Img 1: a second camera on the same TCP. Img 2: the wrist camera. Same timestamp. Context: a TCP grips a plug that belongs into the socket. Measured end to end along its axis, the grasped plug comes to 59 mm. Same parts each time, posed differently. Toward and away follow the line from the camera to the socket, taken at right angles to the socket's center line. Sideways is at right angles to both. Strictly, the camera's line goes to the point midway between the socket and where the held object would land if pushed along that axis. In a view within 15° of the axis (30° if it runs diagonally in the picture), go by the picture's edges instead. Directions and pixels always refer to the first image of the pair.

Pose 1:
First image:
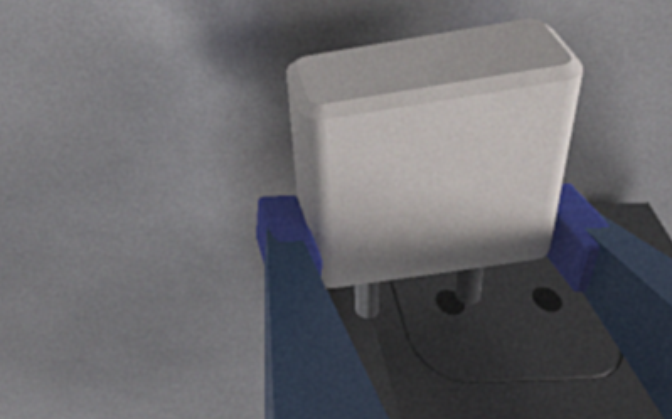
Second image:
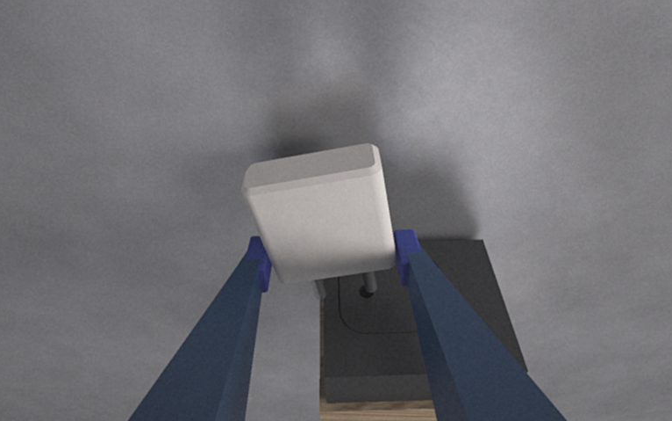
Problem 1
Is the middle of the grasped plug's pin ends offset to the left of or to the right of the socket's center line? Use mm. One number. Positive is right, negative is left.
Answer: -12.1
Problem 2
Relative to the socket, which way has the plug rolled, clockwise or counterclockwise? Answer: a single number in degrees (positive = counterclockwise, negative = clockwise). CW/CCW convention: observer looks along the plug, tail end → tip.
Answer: 1
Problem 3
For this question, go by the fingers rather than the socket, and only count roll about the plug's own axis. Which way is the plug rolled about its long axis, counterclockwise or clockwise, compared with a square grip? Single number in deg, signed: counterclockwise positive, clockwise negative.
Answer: -1
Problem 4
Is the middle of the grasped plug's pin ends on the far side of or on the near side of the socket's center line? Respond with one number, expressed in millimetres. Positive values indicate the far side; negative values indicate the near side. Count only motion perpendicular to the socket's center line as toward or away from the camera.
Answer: -12.4
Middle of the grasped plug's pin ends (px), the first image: (417, 303)

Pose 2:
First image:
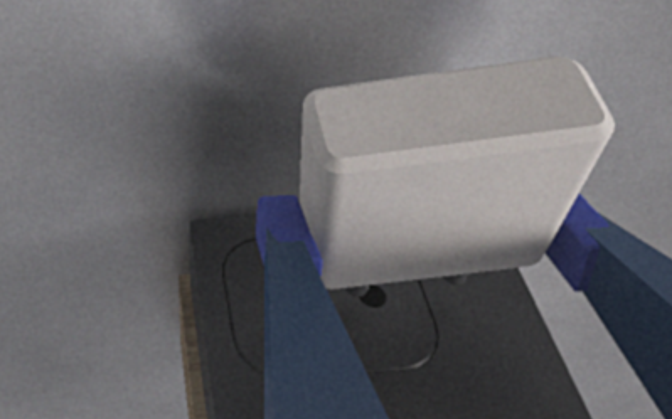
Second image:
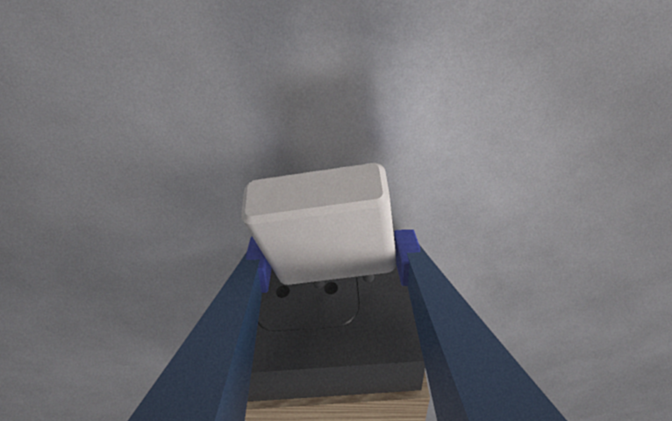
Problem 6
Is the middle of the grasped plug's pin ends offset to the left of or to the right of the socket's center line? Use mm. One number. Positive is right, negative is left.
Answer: 13.6
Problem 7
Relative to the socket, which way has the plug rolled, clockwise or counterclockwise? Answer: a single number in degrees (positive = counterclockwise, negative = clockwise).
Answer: 0
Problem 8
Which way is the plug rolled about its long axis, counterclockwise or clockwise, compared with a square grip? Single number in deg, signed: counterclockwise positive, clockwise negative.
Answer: 1
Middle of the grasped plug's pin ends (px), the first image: (404, 281)

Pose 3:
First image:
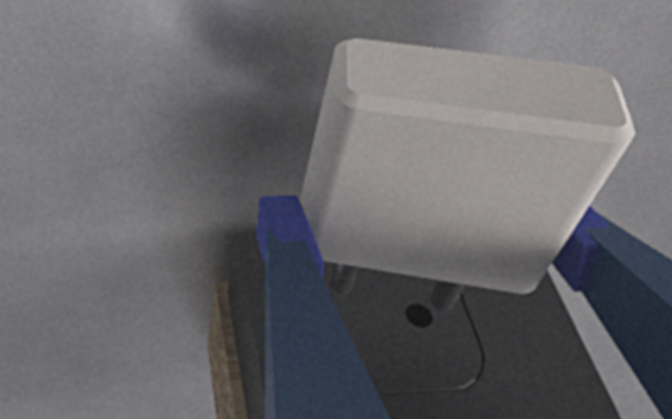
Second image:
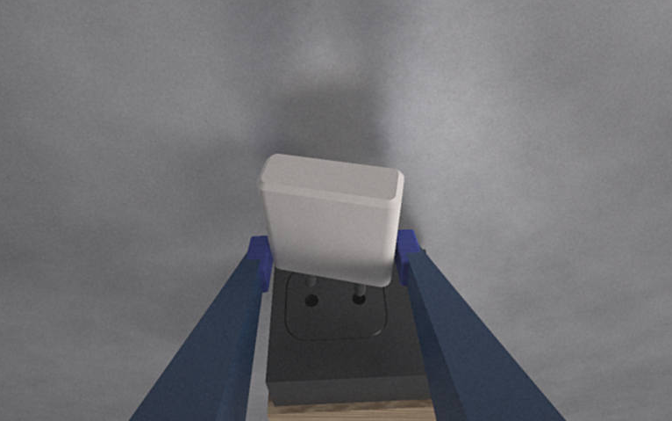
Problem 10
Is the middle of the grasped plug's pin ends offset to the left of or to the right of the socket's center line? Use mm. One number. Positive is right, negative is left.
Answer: 1.2
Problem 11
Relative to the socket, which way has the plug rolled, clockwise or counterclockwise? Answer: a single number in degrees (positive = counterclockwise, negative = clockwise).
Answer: -14
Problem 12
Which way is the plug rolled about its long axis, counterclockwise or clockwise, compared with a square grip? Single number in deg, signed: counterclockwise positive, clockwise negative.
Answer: -14
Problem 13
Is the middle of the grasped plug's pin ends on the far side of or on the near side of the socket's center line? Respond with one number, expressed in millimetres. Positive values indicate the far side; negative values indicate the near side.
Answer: -1.8
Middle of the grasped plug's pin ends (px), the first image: (390, 293)

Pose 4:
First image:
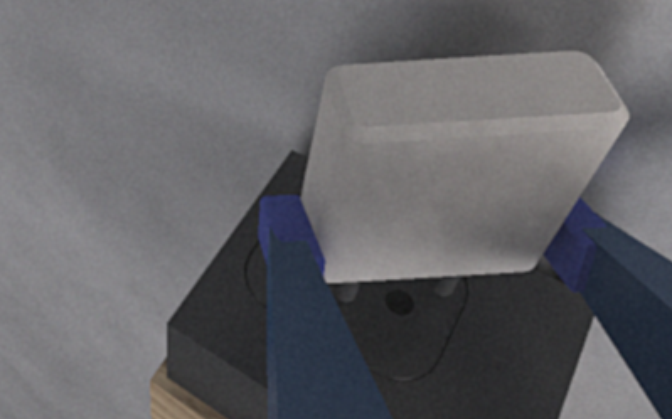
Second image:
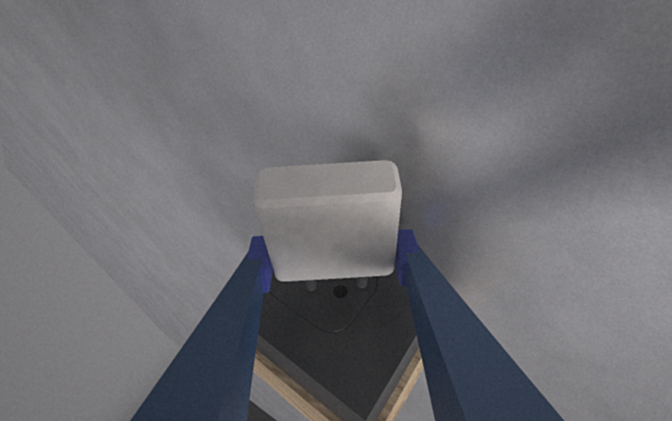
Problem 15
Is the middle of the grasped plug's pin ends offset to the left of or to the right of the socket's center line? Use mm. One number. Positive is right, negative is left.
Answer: 7.4
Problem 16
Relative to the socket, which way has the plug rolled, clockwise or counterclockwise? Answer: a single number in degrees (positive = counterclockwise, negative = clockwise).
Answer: 39
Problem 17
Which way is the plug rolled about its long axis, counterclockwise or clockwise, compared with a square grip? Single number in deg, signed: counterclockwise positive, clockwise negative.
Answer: 0
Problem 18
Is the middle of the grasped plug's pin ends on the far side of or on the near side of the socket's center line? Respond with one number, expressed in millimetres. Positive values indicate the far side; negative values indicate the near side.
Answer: -0.6
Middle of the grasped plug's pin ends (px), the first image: (392, 290)

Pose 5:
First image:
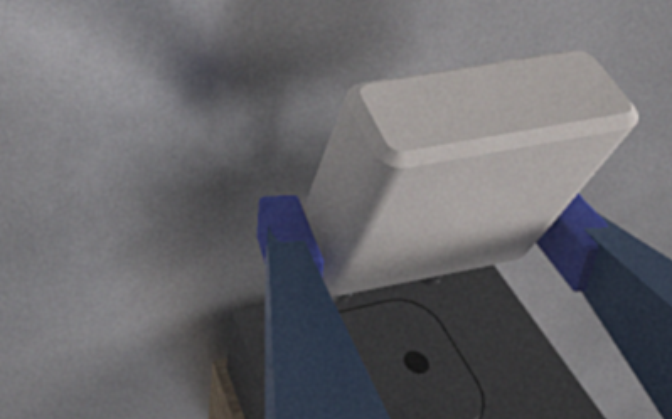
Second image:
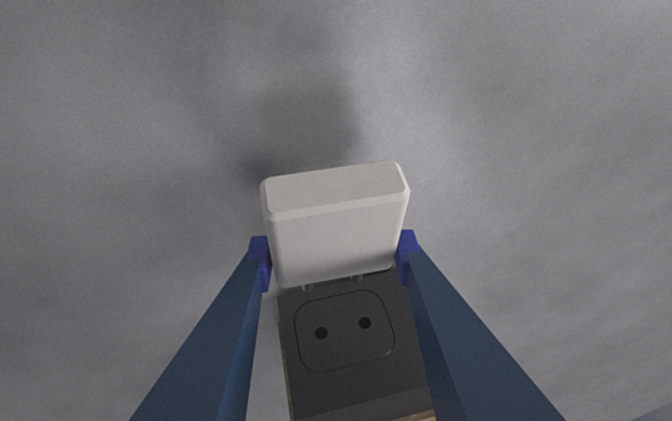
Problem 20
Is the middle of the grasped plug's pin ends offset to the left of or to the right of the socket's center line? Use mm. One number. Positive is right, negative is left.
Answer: -3.9
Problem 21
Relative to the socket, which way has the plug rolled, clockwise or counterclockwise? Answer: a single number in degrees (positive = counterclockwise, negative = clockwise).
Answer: -1
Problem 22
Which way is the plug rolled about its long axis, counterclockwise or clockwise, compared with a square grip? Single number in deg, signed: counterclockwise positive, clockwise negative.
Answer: 10
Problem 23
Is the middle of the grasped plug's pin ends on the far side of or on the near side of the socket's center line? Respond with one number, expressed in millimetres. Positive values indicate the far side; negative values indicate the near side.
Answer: 0.1
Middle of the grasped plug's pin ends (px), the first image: (382, 285)
